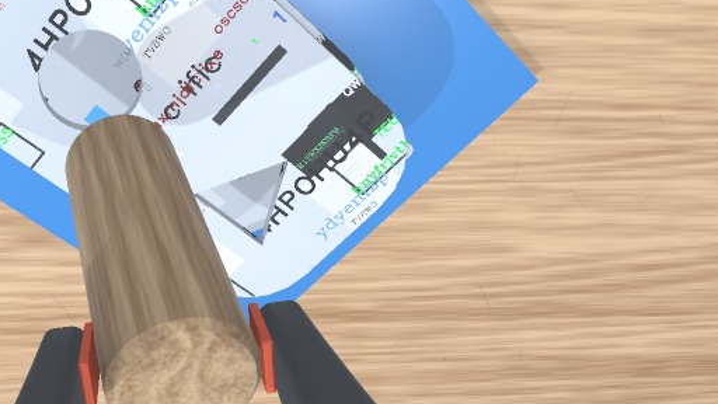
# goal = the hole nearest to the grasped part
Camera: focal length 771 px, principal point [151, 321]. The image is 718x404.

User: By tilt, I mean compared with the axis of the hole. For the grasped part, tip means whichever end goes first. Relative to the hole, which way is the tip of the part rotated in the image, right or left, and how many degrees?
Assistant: Left, 5.1 degrees
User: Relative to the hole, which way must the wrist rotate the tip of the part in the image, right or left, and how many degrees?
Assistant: Right, 5.1 degrees
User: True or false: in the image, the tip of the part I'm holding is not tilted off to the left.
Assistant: False
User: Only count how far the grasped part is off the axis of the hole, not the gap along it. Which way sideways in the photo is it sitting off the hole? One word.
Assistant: right
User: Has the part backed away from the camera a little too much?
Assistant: Yes
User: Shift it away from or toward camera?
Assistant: Toward
